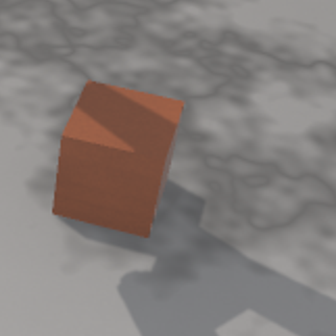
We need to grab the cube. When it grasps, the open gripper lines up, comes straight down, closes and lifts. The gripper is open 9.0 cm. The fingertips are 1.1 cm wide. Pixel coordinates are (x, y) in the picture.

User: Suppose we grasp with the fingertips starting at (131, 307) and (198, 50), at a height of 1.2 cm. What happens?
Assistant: It's held firmly, and lifts cleanly.
